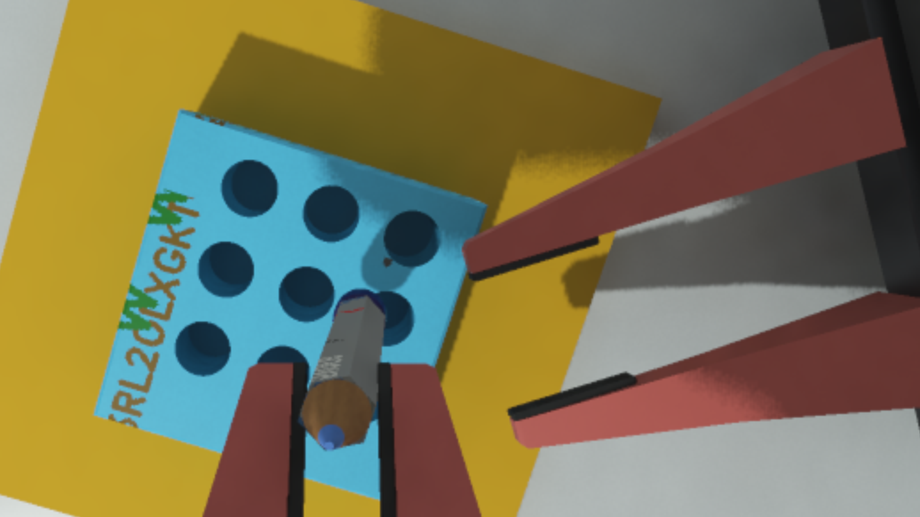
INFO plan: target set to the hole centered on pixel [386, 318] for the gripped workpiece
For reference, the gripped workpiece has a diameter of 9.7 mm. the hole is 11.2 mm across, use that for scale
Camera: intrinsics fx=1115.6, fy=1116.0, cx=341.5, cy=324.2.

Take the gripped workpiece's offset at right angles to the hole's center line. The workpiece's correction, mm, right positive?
5.4 mm

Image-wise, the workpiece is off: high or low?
High

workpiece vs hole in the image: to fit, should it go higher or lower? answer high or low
low

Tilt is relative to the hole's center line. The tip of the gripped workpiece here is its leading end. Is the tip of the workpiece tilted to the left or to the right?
The tip is tilted to the right.

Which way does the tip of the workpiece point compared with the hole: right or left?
Right
